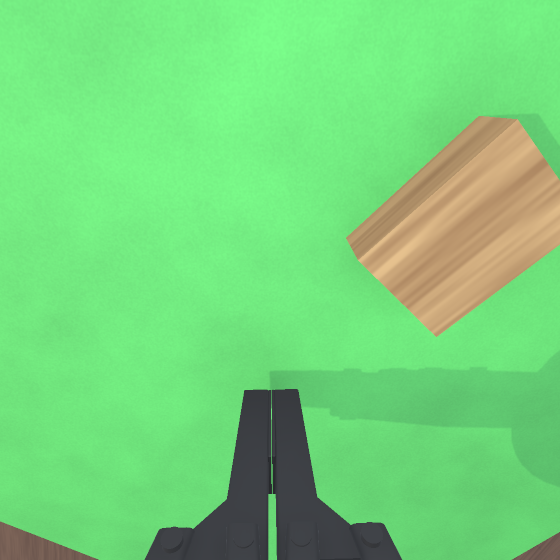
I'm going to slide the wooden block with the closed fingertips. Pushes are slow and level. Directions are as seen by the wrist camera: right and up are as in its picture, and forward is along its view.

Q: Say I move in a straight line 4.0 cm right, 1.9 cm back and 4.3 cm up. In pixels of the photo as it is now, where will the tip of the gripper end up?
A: (408, 279)

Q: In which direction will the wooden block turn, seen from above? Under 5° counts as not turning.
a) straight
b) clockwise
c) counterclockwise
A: a
